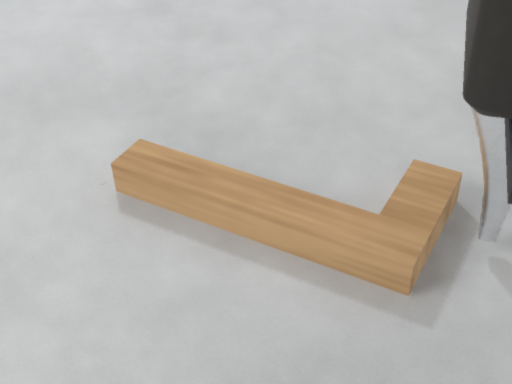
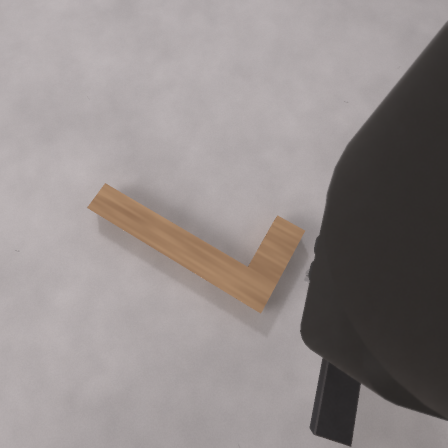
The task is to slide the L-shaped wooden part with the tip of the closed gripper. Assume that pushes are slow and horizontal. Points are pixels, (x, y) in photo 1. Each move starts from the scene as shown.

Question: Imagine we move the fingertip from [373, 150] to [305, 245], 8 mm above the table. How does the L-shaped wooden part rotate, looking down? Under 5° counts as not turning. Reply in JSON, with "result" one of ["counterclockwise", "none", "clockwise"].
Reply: {"result": "clockwise"}

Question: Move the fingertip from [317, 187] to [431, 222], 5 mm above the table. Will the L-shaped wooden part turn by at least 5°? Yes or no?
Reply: Yes

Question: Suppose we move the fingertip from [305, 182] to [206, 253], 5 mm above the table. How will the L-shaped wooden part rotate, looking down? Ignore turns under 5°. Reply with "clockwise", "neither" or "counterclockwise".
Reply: counterclockwise

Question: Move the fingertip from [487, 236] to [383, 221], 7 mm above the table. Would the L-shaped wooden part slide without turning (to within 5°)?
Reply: Yes.

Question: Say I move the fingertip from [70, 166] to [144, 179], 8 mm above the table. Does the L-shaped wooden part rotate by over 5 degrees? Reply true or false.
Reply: false

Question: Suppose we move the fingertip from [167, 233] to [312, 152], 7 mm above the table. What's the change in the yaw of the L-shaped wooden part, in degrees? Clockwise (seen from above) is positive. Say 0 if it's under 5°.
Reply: 45

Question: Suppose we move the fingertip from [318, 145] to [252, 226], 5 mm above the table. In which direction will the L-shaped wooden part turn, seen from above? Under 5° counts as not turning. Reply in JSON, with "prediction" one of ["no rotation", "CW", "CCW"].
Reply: {"prediction": "CCW"}

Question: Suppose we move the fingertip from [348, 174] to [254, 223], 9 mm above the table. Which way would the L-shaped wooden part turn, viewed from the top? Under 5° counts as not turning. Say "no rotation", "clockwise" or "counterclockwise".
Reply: no rotation

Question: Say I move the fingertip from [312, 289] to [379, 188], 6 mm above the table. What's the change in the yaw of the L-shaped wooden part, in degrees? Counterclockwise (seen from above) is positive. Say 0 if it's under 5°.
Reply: 35

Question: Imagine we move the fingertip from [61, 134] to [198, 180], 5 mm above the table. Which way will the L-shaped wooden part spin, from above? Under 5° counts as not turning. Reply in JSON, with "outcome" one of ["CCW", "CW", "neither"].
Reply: {"outcome": "neither"}

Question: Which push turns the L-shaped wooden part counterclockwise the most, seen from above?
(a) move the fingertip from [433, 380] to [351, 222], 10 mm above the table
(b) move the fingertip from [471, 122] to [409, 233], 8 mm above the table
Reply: (a)

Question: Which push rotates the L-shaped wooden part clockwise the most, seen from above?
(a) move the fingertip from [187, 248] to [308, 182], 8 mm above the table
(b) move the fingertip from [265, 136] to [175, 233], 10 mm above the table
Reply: (a)
